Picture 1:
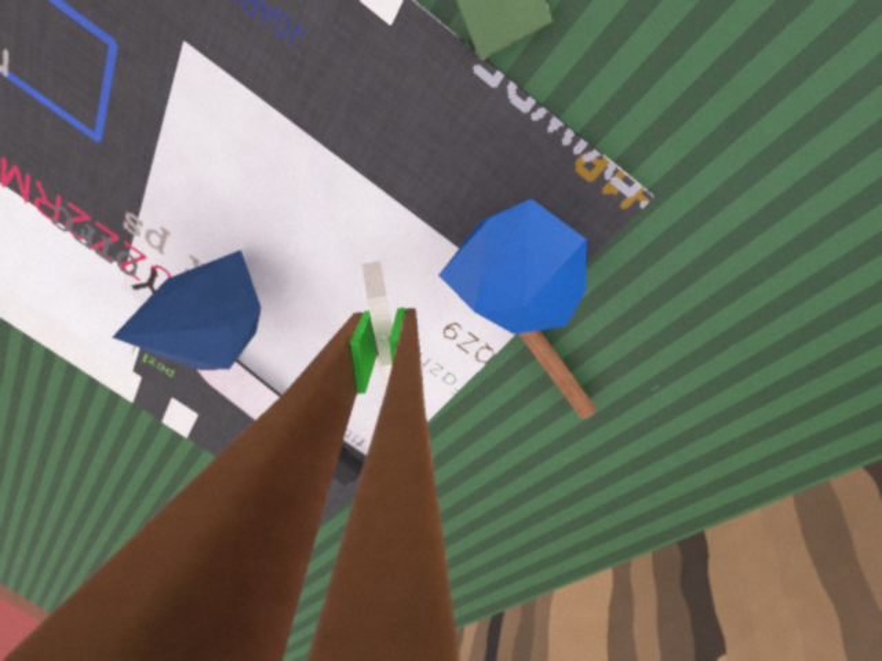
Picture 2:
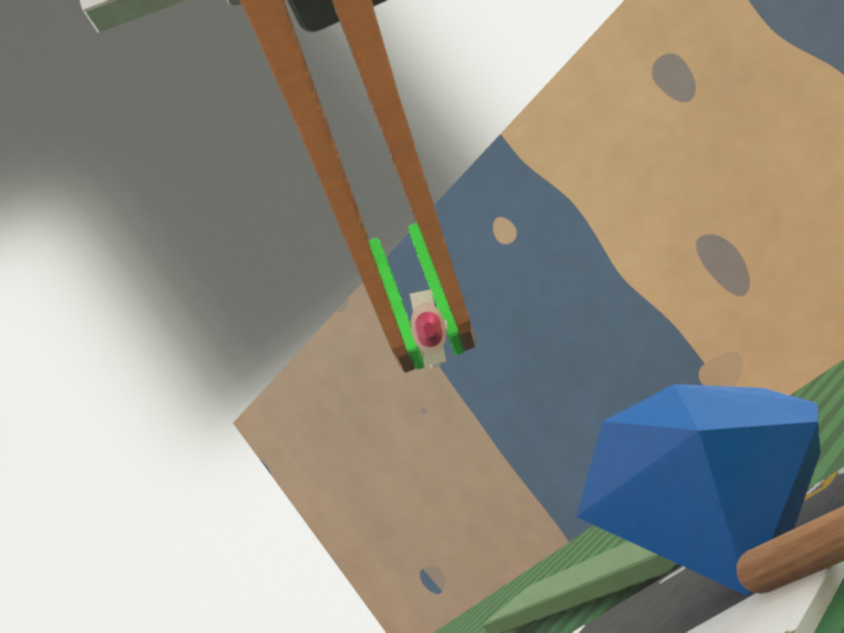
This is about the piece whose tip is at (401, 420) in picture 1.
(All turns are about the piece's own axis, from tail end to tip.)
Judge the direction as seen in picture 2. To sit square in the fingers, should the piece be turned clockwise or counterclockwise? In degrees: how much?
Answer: 8.6° counterclockwise
